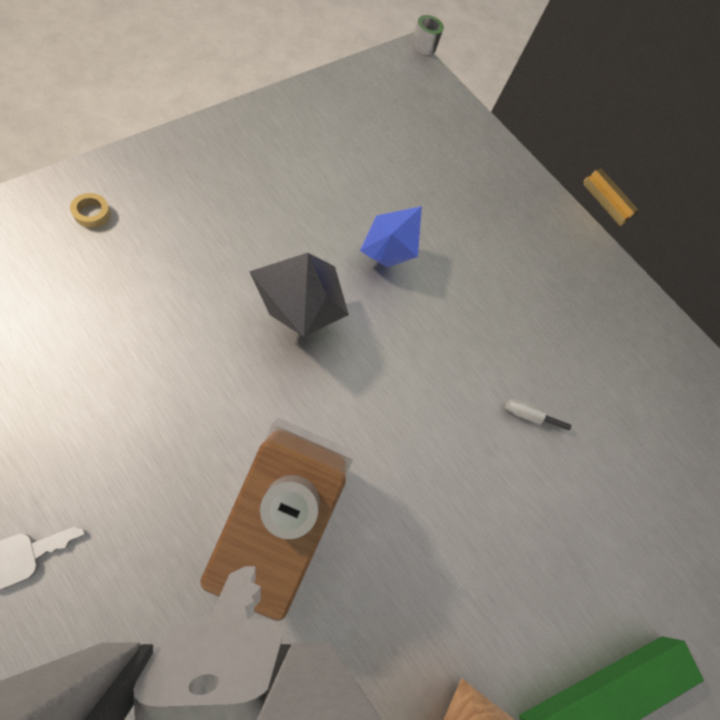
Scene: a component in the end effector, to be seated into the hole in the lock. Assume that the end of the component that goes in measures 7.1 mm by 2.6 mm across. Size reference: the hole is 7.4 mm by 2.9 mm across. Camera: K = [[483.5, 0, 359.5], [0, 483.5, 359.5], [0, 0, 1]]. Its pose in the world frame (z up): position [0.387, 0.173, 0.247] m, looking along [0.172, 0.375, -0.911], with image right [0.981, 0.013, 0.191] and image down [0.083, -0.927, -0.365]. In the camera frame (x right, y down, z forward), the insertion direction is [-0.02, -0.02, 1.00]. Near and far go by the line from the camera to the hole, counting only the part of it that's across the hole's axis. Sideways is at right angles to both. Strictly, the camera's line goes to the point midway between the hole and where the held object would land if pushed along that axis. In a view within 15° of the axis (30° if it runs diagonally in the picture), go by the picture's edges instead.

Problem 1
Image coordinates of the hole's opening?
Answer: (289, 510)

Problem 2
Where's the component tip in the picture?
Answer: (250, 572)

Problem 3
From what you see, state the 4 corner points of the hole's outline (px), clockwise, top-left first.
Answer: (280, 502), (300, 510), (297, 518), (277, 510)

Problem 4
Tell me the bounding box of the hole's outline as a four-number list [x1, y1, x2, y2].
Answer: [277, 502, 300, 518]

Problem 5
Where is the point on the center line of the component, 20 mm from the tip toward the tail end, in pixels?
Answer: (228, 630)

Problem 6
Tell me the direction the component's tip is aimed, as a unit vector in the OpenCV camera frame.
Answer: [-0.05, -0.05, 1.00]

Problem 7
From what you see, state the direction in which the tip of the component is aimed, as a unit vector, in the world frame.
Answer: [0.12, 0.42, -0.90]

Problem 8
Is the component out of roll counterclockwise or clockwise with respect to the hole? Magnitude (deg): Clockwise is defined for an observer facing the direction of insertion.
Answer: 24 degrees counterclockwise

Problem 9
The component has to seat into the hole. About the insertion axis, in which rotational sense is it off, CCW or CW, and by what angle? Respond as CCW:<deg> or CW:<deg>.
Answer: CCW:24

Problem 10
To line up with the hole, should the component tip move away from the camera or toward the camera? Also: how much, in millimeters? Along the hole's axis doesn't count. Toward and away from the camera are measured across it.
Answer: 7.3 mm away

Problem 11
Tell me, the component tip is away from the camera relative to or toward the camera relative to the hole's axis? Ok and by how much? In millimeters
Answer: 7.3 mm toward

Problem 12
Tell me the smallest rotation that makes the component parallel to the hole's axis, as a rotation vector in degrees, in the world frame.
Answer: [-1, -1, -1]

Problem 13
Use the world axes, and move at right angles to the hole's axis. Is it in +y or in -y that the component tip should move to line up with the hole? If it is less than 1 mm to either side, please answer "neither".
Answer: -y

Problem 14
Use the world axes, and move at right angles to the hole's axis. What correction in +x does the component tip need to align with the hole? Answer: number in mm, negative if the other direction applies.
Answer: 0.9

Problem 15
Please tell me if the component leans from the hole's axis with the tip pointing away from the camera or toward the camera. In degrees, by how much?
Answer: 1 degree toward

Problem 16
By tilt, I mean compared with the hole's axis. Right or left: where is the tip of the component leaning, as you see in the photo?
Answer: left

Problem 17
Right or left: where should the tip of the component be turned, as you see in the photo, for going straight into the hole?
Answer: right
